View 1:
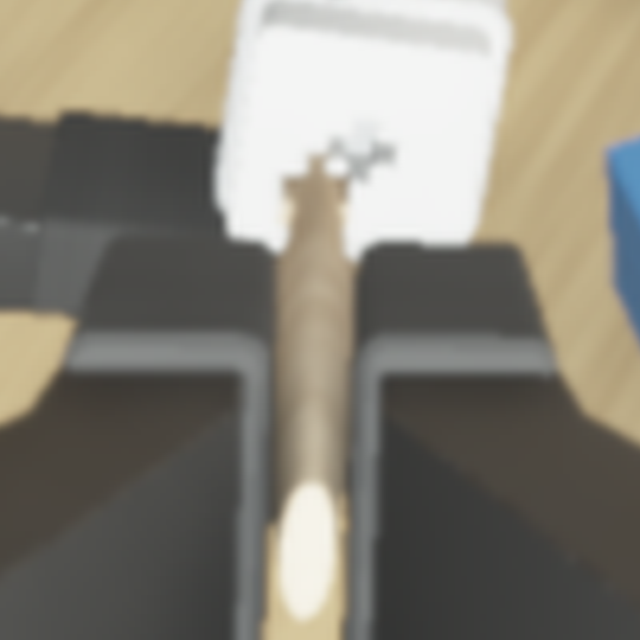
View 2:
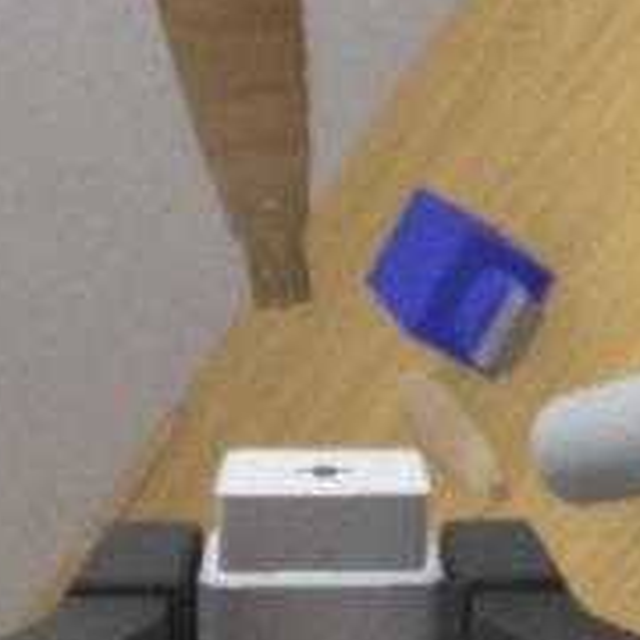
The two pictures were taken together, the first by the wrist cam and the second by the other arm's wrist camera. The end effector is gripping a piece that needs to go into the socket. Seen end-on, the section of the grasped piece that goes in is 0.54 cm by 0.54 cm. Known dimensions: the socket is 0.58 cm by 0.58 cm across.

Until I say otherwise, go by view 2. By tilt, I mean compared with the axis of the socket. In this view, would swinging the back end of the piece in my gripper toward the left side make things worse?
Yes
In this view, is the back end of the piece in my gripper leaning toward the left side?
Yes
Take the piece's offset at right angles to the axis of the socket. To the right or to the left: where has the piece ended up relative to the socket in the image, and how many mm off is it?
To the left, 3.9 mm
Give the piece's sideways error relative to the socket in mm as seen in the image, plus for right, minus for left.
-3.9 mm
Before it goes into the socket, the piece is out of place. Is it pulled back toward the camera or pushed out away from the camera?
Pulled back
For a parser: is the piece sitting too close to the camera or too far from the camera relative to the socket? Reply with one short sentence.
It is too close to the camera.
